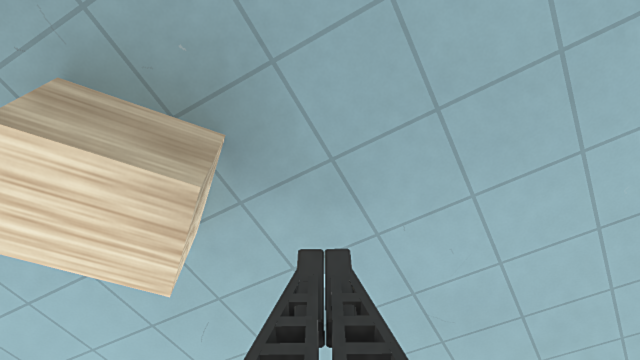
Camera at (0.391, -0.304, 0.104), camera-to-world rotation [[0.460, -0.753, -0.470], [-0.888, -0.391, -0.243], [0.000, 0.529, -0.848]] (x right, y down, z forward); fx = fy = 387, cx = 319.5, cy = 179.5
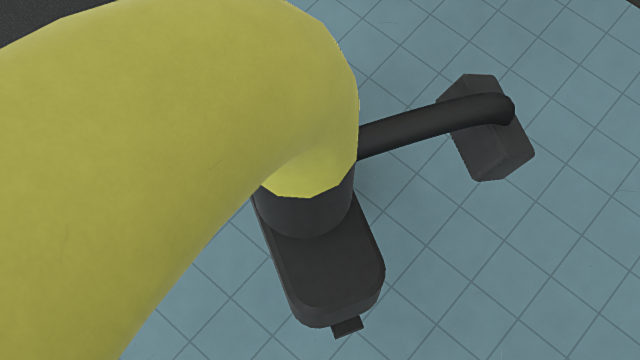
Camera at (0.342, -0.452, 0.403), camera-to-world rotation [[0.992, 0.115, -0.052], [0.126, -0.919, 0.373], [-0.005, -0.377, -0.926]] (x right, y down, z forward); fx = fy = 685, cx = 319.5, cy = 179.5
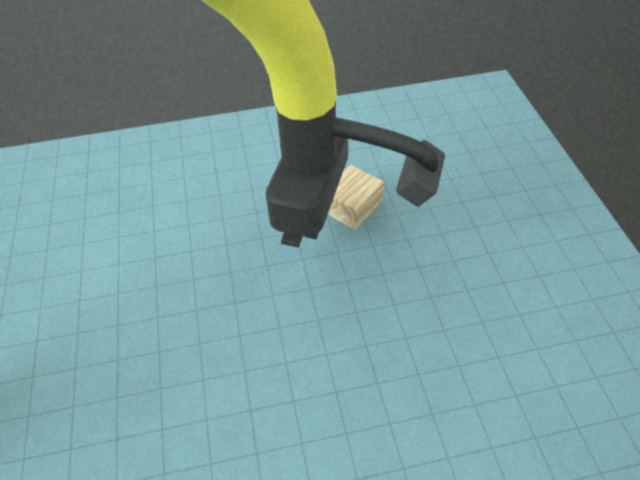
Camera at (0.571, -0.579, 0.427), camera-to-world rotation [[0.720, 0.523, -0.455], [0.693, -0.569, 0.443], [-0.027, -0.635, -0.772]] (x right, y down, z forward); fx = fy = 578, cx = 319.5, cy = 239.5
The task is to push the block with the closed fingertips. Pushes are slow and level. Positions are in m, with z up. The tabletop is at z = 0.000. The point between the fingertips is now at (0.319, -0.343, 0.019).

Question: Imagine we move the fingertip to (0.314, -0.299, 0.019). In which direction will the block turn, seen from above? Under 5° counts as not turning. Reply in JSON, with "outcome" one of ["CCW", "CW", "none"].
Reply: {"outcome": "none"}

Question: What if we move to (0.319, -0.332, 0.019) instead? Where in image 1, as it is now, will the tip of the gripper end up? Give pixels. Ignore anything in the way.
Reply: (291, 249)

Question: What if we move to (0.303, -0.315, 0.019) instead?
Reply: (218, 266)

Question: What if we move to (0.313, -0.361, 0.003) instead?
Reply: (360, 259)
